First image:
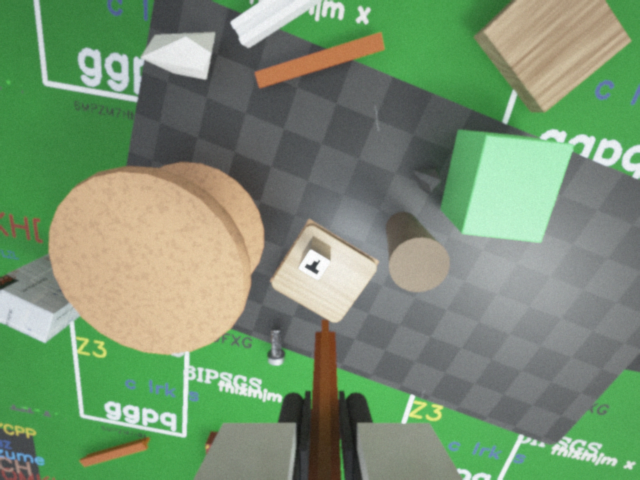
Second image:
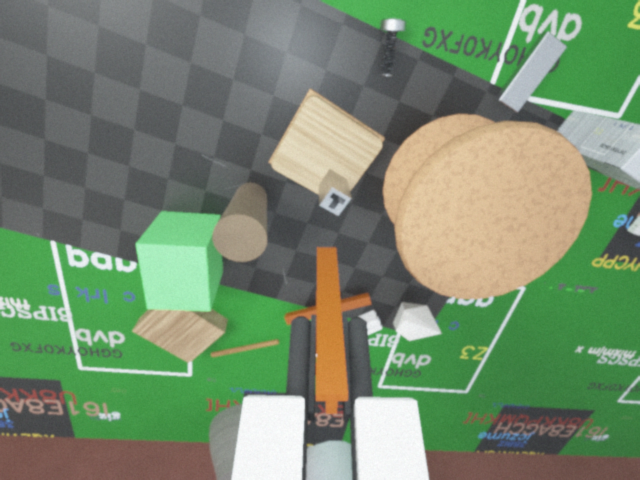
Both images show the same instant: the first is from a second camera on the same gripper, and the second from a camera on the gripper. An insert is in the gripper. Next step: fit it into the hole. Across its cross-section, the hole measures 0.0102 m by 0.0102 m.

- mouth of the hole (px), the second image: (335, 202)
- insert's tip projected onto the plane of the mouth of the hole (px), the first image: (327, 273)
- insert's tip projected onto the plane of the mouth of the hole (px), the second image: (322, 194)
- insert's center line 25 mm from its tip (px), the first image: (325, 365)
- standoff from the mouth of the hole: 65 mm
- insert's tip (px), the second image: (326, 255)
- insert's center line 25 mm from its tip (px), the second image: (327, 288)
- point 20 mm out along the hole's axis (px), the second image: (337, 217)
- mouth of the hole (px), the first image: (314, 265)
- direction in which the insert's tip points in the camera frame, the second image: [0.00, -0.51, 0.86]
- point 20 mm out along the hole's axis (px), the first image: (312, 277)
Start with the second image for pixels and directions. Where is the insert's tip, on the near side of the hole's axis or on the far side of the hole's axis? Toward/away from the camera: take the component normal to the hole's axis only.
near side
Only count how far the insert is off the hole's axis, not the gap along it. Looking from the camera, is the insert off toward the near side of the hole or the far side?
Near side
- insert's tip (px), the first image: (325, 328)
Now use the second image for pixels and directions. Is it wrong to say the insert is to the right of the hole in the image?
Yes
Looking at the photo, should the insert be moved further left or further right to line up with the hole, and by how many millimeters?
Further right, 8 mm
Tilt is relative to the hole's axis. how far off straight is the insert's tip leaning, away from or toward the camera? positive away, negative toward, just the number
+2.3°
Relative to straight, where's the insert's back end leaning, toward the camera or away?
It's leaning toward the camera.
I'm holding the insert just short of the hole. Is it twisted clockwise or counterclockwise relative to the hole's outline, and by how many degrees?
Counterclockwise, 31.8 degrees.
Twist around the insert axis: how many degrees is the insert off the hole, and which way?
31.8°, counterclockwise
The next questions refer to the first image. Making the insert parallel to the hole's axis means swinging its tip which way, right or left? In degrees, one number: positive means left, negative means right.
-1.2
